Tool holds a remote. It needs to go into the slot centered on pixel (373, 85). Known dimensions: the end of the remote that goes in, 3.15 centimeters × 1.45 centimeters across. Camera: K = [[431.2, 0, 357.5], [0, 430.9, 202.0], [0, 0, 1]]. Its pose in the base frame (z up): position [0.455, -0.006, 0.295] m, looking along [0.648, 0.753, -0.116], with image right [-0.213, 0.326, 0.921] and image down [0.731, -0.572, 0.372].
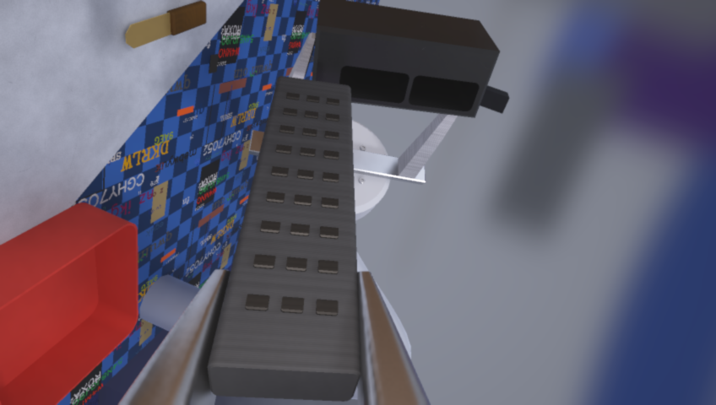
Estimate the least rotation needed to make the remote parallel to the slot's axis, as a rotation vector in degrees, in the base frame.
[0, 0, 0]
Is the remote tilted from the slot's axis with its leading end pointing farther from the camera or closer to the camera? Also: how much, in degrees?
0°
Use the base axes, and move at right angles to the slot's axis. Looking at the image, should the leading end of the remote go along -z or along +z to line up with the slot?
+z
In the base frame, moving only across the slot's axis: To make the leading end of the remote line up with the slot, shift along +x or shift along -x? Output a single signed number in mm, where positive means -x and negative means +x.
0.5
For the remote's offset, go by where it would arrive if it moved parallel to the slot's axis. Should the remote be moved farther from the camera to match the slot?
Yes
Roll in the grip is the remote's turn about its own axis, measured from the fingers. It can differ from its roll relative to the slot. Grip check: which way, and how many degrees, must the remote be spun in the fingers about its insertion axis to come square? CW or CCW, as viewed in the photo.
CCW 6°
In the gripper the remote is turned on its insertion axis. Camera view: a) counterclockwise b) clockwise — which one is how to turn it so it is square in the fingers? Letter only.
a
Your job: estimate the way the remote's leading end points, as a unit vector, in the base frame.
[0.00, 0.93, -0.36]
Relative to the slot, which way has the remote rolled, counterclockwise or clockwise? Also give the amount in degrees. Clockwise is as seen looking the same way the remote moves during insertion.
1° clockwise
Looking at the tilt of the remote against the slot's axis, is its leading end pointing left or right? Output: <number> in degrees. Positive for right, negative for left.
0
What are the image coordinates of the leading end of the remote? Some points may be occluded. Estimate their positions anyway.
(313, 95)
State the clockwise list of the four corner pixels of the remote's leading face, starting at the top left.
(278, 76), (350, 86), (345, 113), (277, 104)
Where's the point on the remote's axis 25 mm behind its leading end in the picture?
(310, 126)
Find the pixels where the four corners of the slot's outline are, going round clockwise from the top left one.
(341, 65), (410, 74), (403, 103), (337, 95)
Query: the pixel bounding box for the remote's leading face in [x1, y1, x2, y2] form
[277, 76, 350, 113]
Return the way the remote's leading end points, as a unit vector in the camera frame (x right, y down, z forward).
[-0.03, -0.67, 0.74]
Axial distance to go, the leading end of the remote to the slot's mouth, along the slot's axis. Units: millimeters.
19.8 mm
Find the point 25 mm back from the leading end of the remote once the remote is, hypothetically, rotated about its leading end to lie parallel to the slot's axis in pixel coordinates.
(310, 126)
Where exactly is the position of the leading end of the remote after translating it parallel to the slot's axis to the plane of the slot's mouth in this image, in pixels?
(315, 74)
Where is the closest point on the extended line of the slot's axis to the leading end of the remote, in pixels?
(375, 105)
